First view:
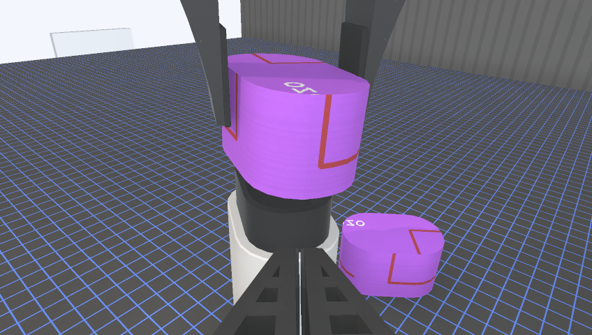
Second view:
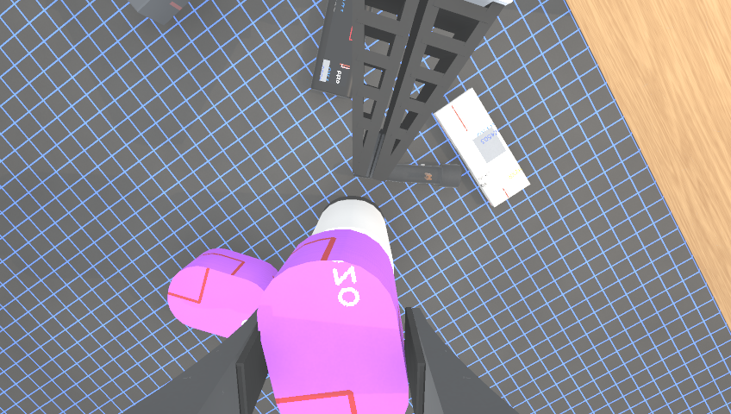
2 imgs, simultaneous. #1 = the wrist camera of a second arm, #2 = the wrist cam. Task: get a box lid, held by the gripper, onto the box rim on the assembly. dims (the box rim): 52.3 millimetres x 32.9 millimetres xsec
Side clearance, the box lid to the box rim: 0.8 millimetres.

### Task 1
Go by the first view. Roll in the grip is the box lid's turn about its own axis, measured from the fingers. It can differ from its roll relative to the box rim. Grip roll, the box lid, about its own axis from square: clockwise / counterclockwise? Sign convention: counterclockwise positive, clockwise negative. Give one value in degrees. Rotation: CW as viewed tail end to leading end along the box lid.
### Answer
9.6
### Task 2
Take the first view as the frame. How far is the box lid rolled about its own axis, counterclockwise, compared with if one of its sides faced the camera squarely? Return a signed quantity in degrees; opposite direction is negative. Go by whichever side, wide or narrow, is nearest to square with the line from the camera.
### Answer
26.2
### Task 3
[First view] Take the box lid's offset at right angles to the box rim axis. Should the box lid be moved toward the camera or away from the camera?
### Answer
away from the camera
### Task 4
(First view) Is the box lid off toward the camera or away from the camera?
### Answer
toward the camera
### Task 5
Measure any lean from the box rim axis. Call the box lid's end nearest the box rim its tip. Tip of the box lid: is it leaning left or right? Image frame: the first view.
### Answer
Left.
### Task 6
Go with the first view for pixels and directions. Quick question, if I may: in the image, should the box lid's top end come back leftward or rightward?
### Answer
It should come back 2.7° leftward.
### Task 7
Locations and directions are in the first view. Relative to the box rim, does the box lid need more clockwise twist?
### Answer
Yes.
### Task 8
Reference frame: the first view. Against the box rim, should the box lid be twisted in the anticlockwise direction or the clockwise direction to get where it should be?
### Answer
clockwise
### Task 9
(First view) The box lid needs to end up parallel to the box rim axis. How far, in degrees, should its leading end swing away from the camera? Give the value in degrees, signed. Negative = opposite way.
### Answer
0.1
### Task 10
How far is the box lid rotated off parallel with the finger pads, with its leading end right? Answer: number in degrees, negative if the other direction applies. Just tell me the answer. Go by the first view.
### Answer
-2.6
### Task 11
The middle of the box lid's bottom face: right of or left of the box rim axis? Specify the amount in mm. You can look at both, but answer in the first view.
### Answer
right, 1.4 mm
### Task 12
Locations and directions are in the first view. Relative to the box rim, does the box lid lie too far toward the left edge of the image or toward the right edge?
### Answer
It lies too far toward the right edge.
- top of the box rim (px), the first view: (280, 176)
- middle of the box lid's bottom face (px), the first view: (284, 158)
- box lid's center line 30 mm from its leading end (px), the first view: (290, 74)
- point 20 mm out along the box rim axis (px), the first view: (281, 128)
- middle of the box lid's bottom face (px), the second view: (345, 306)
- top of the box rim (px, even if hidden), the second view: (344, 312)
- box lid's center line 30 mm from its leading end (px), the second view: (334, 356)
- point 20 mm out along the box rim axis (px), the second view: (341, 340)
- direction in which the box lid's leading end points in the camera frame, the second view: [0.05, -0.21, 0.98]
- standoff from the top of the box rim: 11.8 mm
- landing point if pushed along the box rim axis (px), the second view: (346, 292)
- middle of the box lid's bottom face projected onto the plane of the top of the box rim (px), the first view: (284, 186)
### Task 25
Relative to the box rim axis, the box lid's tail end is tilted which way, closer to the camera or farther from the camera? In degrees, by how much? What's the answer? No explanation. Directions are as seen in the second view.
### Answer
closer, 0.3 degrees
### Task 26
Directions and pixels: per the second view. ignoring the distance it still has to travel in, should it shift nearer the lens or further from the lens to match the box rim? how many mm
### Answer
further from the lens, 8.5 mm
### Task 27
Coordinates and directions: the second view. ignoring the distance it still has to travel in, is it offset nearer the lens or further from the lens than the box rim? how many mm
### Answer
nearer the lens, 8.5 mm
